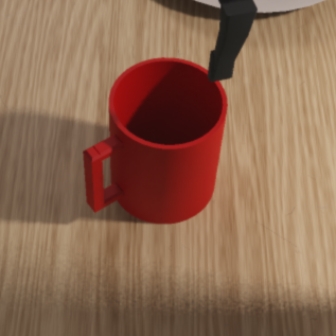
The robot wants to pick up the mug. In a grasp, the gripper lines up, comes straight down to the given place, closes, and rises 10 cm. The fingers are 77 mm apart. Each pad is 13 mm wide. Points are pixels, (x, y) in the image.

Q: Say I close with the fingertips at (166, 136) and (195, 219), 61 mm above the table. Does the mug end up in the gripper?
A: Yes.
